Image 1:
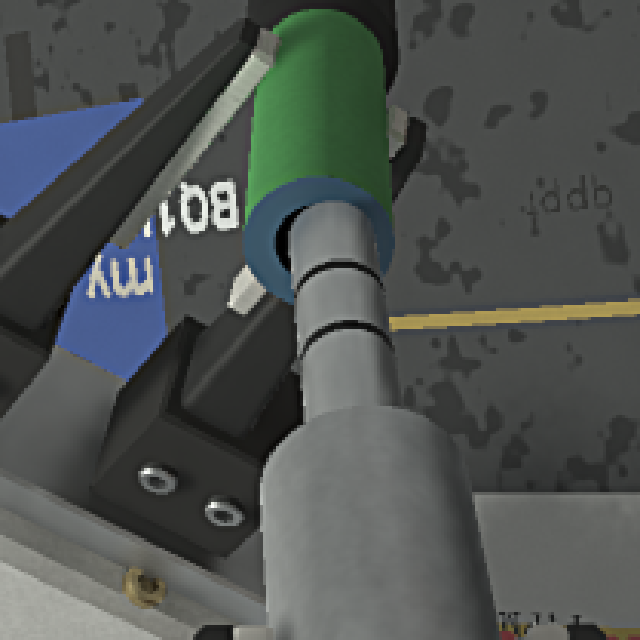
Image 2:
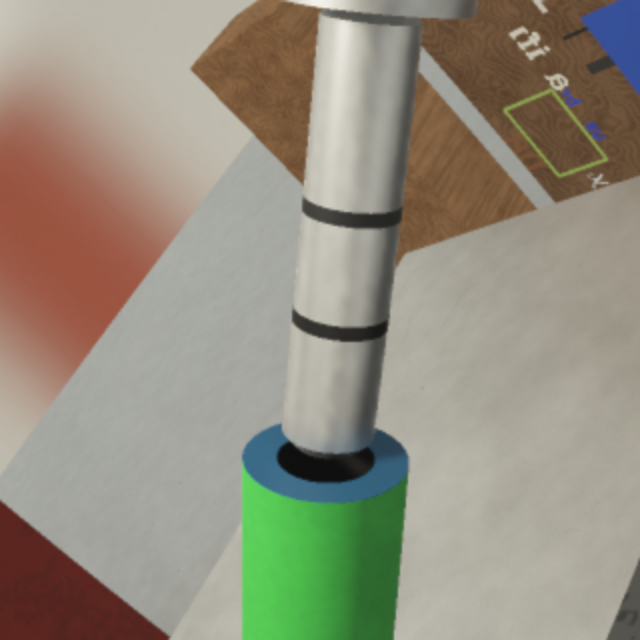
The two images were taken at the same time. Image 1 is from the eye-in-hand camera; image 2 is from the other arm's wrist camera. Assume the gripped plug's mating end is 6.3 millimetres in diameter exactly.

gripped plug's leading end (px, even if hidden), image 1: (330, 231)
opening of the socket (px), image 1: (318, 243)
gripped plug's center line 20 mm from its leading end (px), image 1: (351, 391)
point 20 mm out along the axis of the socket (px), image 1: (316, 401)
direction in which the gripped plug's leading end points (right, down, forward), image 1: [-0.06, -0.50, 0.86]
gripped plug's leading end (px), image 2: (326, 443)
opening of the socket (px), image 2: (325, 458)
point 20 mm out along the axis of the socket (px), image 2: (336, 173)
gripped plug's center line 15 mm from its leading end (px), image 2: (349, 236)
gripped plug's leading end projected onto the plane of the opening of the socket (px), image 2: (326, 447)
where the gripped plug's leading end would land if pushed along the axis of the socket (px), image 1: (330, 229)

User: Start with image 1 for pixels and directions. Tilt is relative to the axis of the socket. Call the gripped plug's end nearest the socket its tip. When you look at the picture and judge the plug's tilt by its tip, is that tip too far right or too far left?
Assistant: The tip is too far left.

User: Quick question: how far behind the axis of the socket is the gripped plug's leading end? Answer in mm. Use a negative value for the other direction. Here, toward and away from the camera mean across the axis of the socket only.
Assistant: -1.2

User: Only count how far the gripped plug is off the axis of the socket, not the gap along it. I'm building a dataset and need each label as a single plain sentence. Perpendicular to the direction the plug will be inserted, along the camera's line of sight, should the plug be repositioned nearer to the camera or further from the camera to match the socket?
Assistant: It should be repositioned further from the camera.

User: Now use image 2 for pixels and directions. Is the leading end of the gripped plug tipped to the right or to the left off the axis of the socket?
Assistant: left
